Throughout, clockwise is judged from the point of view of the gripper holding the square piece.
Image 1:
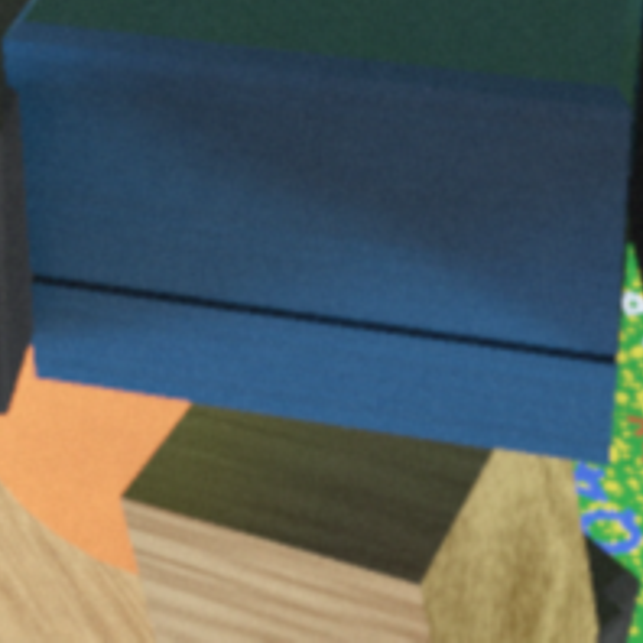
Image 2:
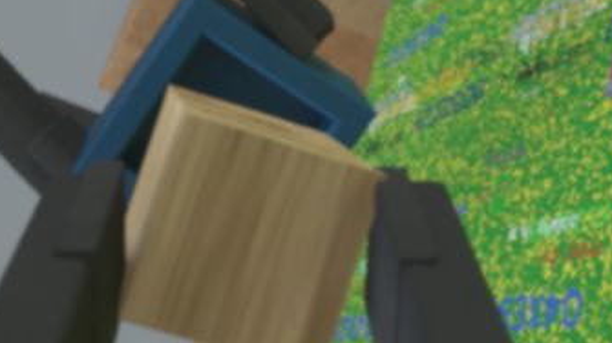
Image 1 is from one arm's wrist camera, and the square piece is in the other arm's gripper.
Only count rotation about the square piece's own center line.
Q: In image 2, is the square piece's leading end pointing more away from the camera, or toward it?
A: Away
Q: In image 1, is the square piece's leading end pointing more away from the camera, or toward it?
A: Toward
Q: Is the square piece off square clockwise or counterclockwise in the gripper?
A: Clockwise
